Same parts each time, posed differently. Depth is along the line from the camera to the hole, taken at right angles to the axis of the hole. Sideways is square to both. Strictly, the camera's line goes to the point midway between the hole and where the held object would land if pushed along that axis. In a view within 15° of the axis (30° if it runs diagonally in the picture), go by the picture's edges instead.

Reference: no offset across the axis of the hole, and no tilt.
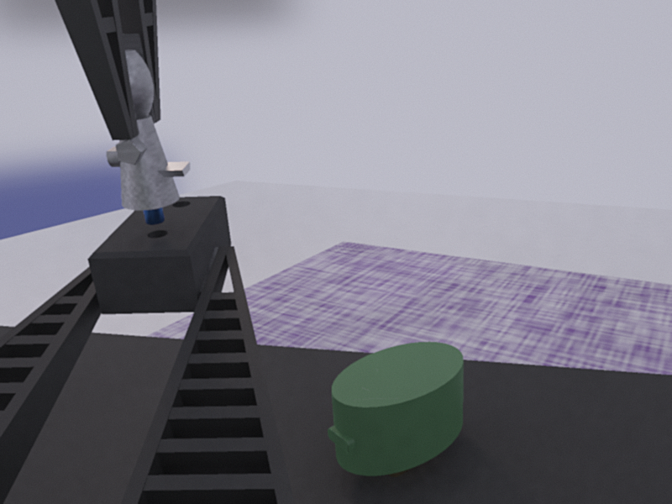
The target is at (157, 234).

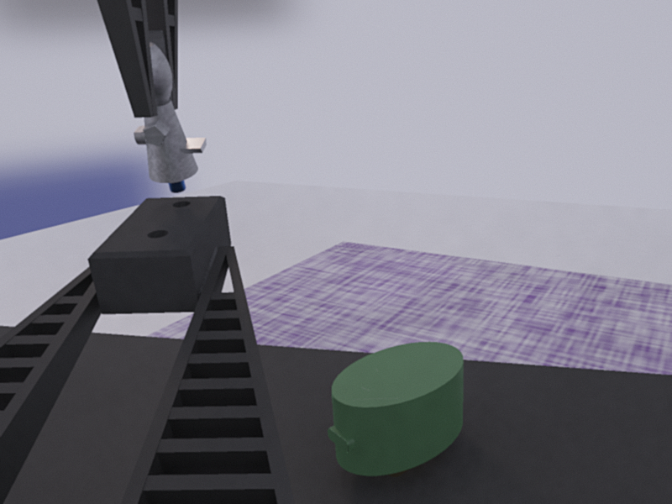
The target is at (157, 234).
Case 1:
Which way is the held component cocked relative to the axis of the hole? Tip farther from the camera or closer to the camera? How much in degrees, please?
9° farther

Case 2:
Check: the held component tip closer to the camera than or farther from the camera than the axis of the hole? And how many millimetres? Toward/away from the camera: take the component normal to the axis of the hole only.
22.0 mm farther

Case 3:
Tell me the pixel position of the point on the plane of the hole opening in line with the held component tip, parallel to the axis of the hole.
(180, 201)

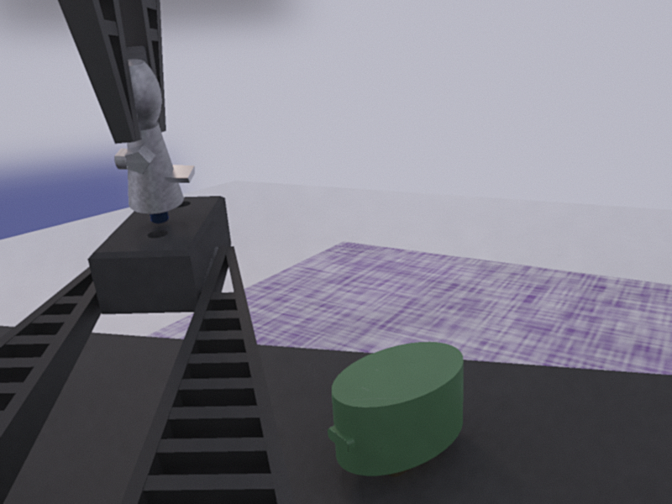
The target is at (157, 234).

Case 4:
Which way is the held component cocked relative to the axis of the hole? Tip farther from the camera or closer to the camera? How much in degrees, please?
9° farther

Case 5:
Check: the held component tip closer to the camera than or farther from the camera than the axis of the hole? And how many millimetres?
6.4 mm farther

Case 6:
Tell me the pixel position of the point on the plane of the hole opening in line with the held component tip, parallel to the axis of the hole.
(160, 224)

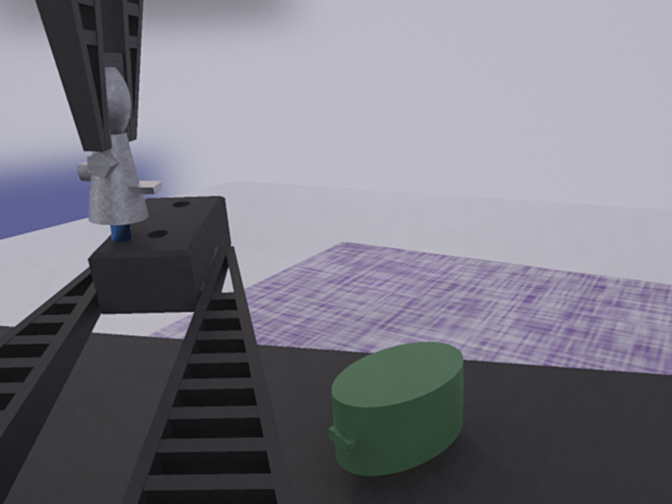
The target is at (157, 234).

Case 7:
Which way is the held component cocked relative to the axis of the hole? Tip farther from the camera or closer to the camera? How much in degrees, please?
5° closer

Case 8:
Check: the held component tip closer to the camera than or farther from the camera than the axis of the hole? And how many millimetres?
0.5 mm closer

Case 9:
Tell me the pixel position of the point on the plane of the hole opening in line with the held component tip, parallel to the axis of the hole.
(122, 241)

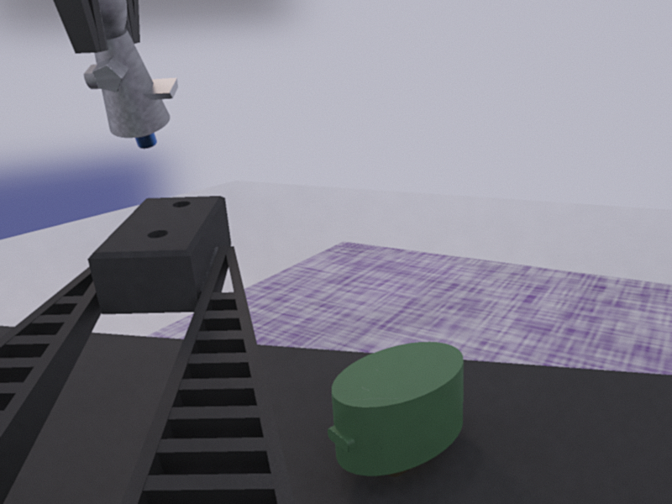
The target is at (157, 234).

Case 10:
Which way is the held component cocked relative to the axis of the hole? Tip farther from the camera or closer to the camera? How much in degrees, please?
16° farther

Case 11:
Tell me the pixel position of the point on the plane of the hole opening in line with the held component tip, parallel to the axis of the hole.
(164, 233)
